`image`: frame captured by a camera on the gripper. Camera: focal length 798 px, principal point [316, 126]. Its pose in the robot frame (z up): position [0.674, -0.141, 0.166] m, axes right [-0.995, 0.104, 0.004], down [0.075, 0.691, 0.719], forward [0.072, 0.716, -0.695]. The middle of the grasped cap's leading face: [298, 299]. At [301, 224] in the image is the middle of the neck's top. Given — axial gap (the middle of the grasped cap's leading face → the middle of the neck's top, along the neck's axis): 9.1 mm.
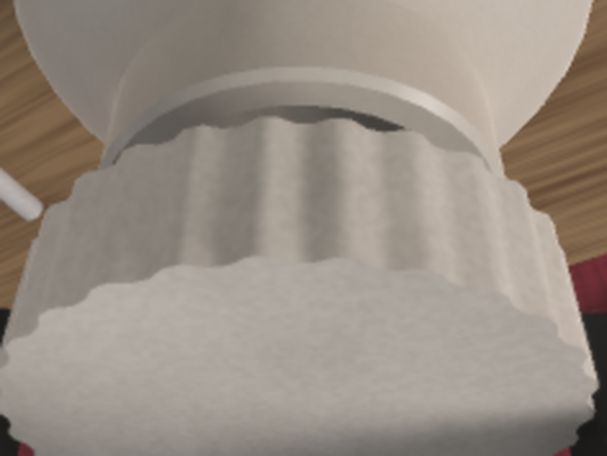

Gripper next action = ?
It's lined up and straight, so slide it straight on.

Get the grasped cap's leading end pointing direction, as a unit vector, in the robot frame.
[0.00, 0.00, -1.00]

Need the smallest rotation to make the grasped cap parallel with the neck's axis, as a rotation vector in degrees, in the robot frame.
[0, 0, 0]

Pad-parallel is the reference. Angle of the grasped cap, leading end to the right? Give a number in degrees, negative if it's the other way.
0
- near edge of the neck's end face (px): [303, 80]
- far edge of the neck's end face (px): [300, 325]
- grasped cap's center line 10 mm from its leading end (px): [296, 402]
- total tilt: 0°
